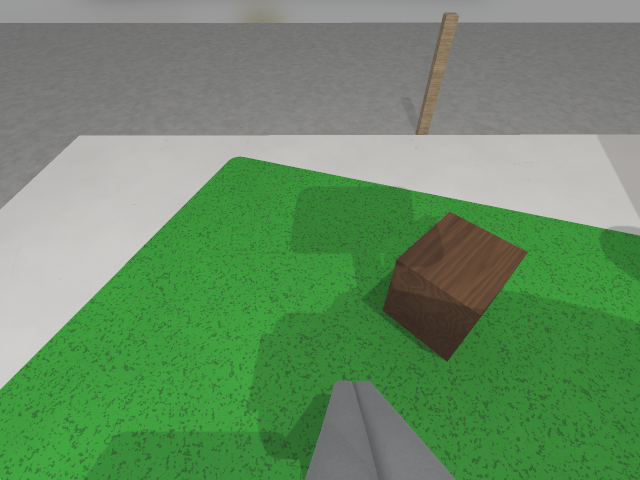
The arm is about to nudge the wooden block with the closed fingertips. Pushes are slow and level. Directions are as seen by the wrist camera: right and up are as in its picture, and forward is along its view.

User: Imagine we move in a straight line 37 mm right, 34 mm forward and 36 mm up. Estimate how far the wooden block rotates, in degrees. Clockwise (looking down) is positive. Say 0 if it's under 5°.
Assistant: 12
